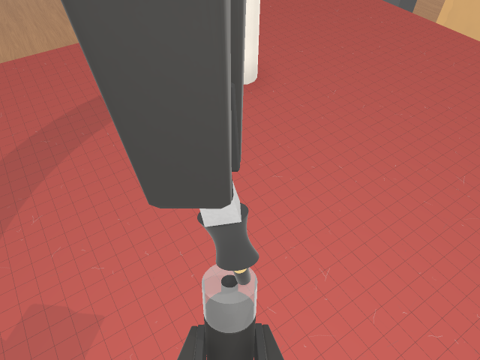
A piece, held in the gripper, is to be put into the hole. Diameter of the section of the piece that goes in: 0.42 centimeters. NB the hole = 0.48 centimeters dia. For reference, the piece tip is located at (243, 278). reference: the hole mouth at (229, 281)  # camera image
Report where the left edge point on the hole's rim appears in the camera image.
(221, 281)

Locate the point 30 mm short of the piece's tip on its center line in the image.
(223, 215)

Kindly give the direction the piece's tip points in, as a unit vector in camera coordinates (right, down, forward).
[0.16, 0.67, 0.73]

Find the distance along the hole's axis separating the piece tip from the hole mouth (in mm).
1.1 mm

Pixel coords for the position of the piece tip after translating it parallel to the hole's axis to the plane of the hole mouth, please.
(243, 281)

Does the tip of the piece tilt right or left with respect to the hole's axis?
Right

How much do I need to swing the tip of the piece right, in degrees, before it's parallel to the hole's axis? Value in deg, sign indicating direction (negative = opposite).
-10

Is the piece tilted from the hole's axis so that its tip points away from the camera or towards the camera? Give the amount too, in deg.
Away, 17 deg
